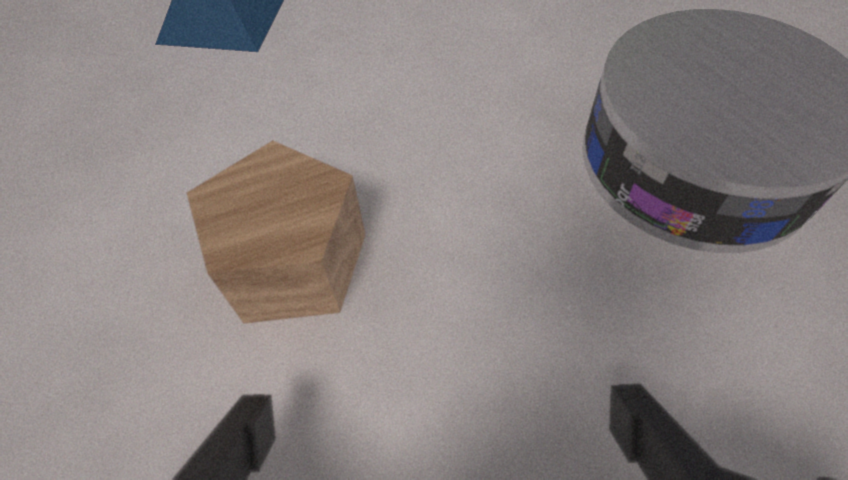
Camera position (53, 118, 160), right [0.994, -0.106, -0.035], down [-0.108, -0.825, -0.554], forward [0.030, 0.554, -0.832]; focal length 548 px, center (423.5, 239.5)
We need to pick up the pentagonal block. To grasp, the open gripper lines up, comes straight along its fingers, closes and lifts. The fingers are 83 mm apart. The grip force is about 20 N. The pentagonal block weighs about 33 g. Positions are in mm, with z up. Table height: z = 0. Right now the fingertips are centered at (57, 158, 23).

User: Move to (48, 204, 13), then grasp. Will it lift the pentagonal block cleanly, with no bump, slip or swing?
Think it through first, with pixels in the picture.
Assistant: Open fingertips: (261, 279) and (528, 270)
Their height above the table: 13 mm
Way in: a finger hits the pentagonal block at (213, 276).
Answer: No.

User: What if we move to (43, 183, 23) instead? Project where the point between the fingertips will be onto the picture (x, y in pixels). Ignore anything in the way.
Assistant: (378, 326)

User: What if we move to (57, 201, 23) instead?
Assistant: (424, 263)
